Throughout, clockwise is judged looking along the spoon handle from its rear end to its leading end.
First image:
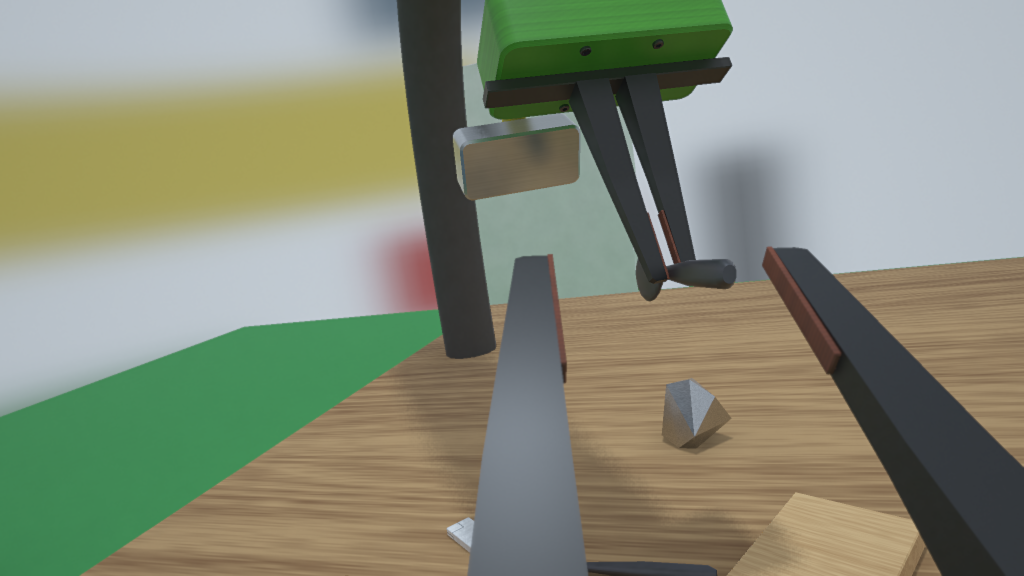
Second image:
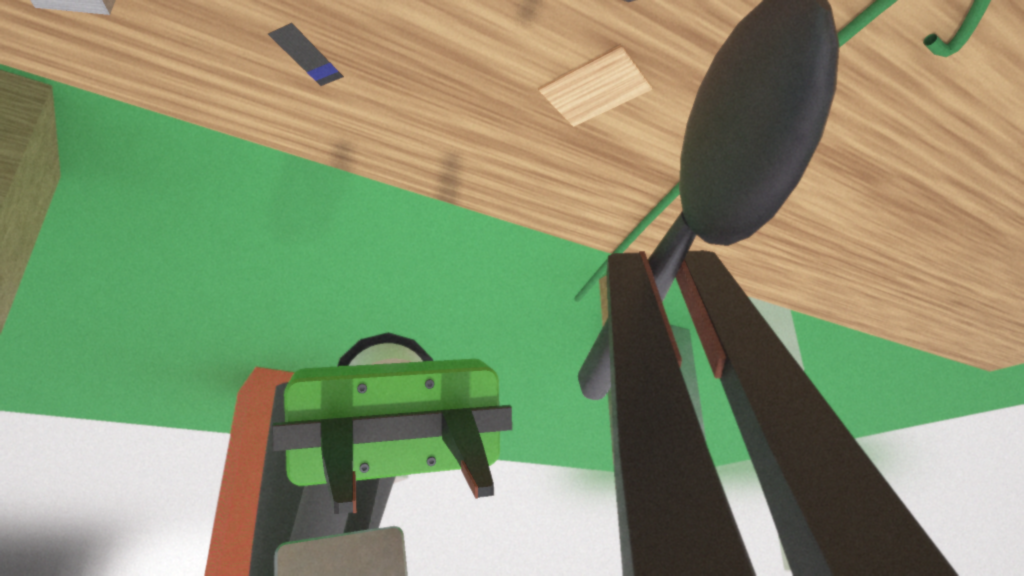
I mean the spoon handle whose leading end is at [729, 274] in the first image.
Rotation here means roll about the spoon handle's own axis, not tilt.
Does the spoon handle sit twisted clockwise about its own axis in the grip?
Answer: No
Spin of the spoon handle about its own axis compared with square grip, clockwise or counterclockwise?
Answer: Counterclockwise
